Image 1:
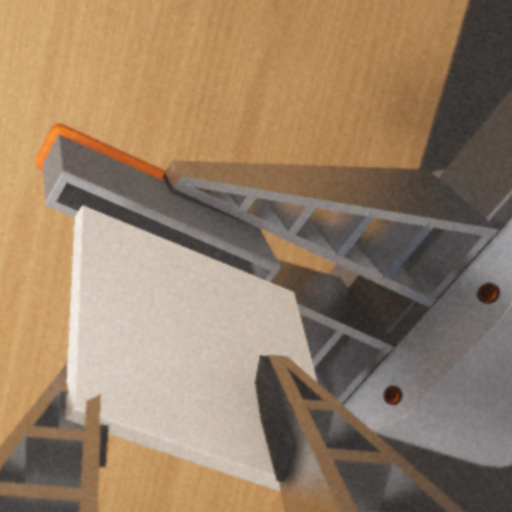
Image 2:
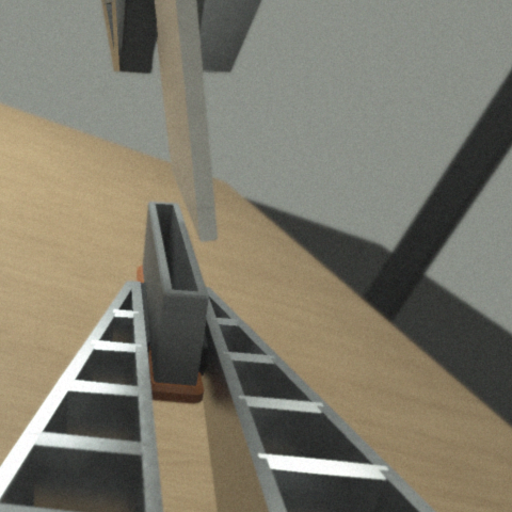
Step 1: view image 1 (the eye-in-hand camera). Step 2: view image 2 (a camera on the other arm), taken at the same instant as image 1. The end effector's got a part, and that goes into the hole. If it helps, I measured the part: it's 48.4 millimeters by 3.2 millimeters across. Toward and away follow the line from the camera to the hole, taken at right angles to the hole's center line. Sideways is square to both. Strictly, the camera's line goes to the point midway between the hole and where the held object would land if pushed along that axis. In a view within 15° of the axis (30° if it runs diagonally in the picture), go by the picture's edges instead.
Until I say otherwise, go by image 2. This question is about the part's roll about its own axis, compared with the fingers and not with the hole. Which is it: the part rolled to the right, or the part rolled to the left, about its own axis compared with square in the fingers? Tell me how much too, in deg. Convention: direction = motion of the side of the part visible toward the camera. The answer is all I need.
Left, 25°
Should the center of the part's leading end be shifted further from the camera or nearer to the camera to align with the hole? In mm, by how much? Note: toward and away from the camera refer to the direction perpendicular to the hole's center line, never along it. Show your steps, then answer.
Image 2: leading end at (190, 198), hole at (172, 239)
Image 1: leading end at (187, 255), hole at (166, 237)
Let g be the gap along the axis, d the offset away from image 2's camera, and s the offset to the right in image 2
s ≈ 2.9 mm
In image 2 it looks 9.4 mm out along the axis: 0.93 g + 0.38 d = 9.4
In image 1 it looks 4.6 mm out along the axis: 0.52 g - 0.69 d - 0.49 s = 4.6
Solving: g = 10.5 mm, d = -0.8 mm
=> Further, 0.8 mm
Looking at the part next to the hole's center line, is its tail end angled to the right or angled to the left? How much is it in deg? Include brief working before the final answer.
Leading end at (190, 198)
30 mm back along its center line: (176, 62)
If it were straight, that would be at (206, 60)
The difference has a component of 30.3 px to the left
At about 4.98 px/mm, that's 30.3 / 4.98 = 6.1 mm
Its tail end leans asin(6.1 / 30) = 12° that way, so its leading end points to the right
=> Left, 12°
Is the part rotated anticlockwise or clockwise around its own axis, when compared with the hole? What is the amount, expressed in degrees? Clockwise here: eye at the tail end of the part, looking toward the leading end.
Anticlockwise, 1°
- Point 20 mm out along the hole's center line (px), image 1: (183, 289)
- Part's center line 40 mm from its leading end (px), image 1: (207, 421)
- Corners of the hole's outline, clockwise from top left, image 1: (66, 182), (271, 270), (258, 288), (55, 201)
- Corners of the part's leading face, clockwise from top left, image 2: (171, 170), (183, 168), (218, 240), (200, 242)
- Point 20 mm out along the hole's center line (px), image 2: (181, 155)
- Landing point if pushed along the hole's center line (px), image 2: (185, 242)
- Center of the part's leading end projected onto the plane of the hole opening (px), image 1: (178, 229)
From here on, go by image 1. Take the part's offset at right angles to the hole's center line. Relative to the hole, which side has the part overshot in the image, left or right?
Right
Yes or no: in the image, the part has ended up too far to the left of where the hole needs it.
No
